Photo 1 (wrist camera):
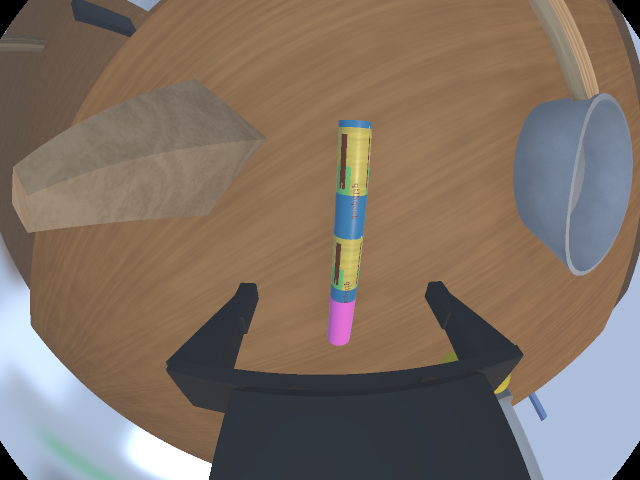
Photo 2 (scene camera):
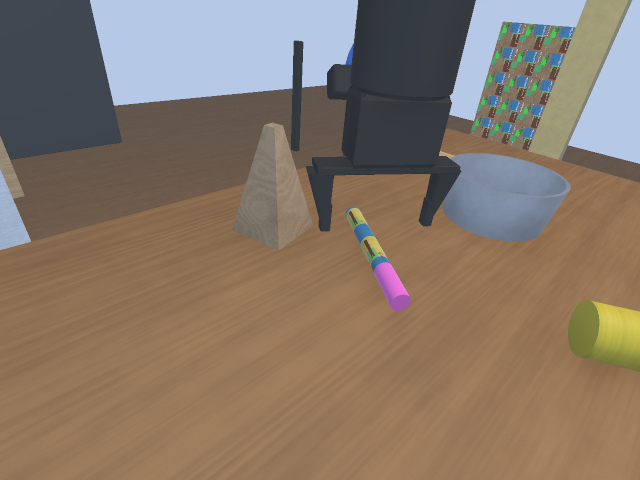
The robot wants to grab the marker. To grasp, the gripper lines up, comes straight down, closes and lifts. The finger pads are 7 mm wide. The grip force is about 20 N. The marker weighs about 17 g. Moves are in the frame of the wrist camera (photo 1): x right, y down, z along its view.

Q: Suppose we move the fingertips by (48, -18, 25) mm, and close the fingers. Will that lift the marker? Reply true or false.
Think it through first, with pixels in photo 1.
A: Open fingertips: (353, 250) and (474, 249)
Their height above the table: 7 mm
Way in: a finger hits the marker at (349, 250).
Answer: false

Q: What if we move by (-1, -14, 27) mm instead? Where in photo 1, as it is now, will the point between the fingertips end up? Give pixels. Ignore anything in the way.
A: (337, 258)

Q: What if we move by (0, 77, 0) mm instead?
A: (340, 417)
